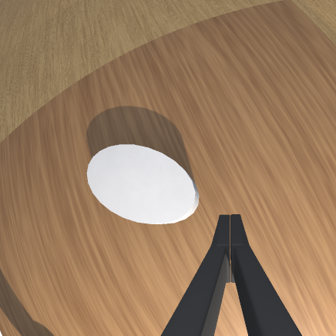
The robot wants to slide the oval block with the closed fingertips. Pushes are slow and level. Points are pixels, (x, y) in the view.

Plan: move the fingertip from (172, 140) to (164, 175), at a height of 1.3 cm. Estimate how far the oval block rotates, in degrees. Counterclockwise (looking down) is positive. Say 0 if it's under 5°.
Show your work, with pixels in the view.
In the view, it goes mostly down.
The center of mass is at (140, 184).
The push's line passes right of the center of mass.
Pushing down, right of the center of mass, turns it clockwise.
Answer: -25
